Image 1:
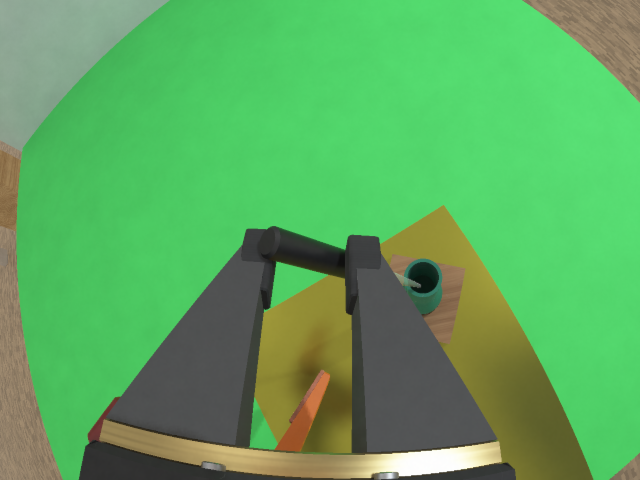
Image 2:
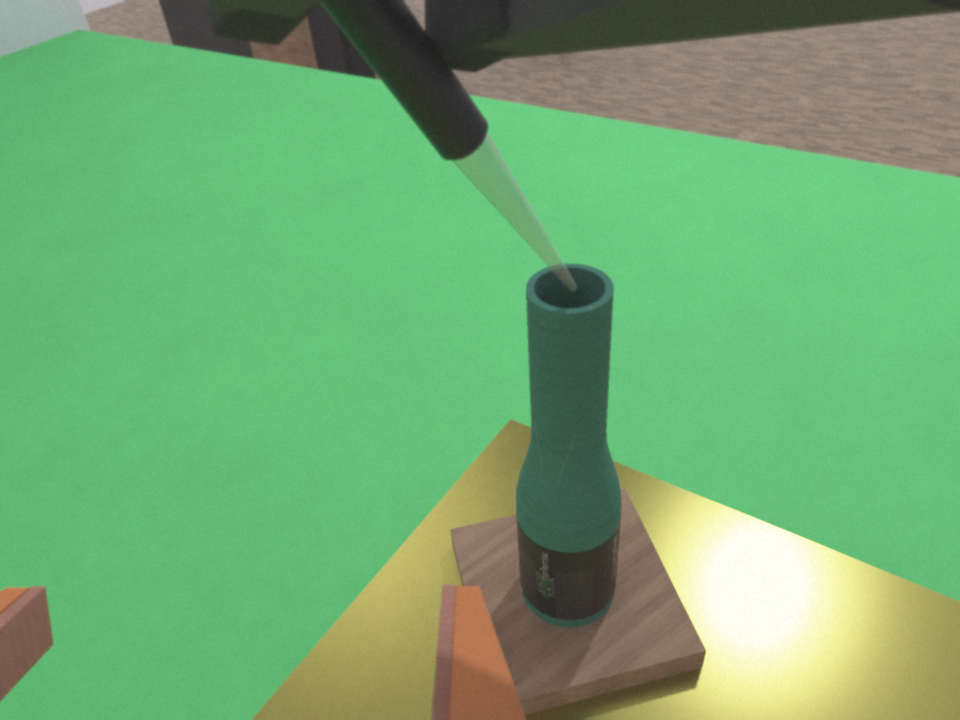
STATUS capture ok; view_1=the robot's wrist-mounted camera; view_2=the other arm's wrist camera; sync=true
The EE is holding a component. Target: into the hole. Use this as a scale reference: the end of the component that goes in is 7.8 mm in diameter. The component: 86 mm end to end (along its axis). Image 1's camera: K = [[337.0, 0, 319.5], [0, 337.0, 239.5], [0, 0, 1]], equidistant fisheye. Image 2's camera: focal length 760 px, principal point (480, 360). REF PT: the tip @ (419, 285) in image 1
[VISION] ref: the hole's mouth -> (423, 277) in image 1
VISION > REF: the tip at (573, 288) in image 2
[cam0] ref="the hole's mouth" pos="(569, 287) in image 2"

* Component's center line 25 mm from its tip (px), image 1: (390, 277)
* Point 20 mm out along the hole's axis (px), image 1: (423, 270)
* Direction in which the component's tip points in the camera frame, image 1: [0.71, 0.24, 0.66]
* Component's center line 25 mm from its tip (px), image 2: (514, 208)
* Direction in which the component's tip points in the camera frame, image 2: [0.52, 0.53, 0.68]
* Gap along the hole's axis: 2.8 mm
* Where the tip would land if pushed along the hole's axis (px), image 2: (573, 299)
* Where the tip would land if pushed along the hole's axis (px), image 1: (419, 286)
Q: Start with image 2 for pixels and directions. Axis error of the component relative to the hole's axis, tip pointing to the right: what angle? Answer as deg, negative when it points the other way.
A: 25.9
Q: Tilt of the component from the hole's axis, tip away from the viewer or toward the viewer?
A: Away
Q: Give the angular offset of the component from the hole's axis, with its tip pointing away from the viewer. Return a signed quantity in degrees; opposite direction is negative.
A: 14.4
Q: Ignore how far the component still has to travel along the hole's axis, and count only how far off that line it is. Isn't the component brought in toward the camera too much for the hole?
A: Yes
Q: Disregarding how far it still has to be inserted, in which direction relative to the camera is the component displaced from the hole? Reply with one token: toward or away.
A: toward
